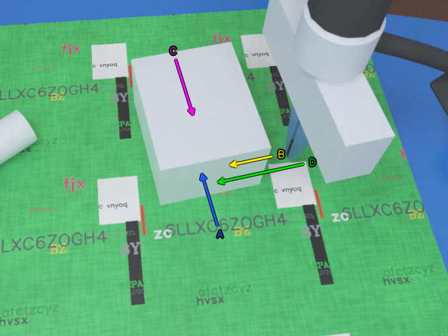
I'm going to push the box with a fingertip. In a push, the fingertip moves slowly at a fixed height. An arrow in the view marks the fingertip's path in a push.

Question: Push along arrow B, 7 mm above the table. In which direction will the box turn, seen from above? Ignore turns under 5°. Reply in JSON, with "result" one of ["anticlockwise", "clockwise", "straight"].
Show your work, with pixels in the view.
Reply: The push goes from (271, 156) to (230, 165).
In the view, it goes mostly left.
The center of mass is at (196, 122). Projected to the push's height, it's at (194, 137).
The push's line passes below the center of mass.
Pushing left, below the center of mass, turns it clockwise.
Answer: {"result": "clockwise"}
